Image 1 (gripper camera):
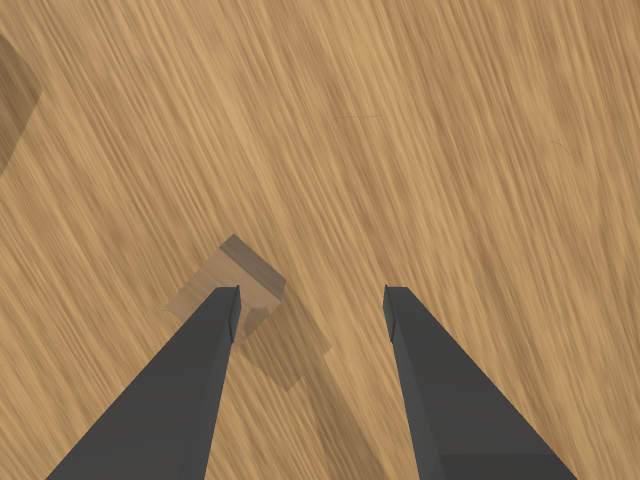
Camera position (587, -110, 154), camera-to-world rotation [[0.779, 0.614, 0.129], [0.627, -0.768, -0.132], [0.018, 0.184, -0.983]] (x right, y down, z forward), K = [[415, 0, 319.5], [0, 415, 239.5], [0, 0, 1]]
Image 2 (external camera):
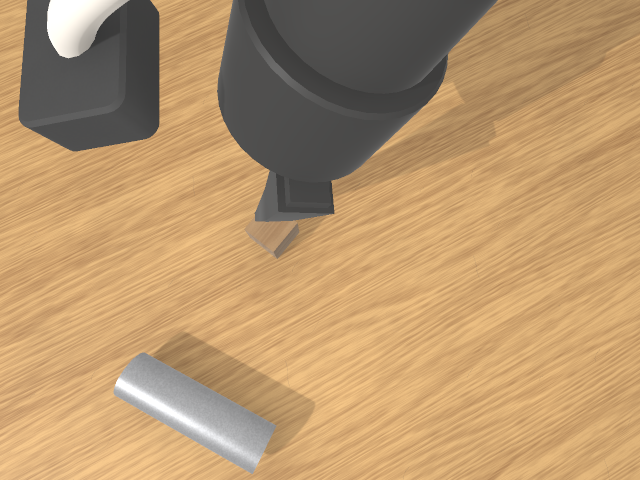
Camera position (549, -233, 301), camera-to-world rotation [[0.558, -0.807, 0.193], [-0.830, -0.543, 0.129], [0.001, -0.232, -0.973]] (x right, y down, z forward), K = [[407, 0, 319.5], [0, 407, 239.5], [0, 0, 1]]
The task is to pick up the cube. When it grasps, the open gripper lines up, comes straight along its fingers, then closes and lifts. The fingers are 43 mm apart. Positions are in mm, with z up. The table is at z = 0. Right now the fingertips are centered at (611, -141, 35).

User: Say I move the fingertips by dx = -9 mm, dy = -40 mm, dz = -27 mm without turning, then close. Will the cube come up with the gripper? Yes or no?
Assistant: No

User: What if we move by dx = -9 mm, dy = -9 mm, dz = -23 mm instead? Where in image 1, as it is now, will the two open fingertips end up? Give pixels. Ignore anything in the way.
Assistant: (216, 279) and (337, 278)

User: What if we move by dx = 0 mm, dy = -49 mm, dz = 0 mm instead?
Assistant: (147, 412) and (283, 411)

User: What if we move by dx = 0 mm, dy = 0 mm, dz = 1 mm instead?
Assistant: (240, 296) and (384, 296)

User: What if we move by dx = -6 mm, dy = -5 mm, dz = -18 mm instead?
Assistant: (226, 281) and (352, 281)

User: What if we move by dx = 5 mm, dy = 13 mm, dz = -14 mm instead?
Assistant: (284, 262) and (414, 262)

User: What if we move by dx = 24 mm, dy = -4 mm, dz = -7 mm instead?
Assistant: (295, 341) and (427, 340)
